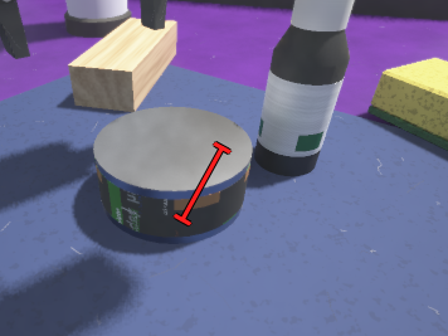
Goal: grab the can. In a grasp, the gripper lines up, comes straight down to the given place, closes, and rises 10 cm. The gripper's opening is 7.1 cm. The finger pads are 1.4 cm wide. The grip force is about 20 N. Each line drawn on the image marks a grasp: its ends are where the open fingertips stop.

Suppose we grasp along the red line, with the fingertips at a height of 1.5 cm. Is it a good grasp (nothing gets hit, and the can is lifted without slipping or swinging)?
No.
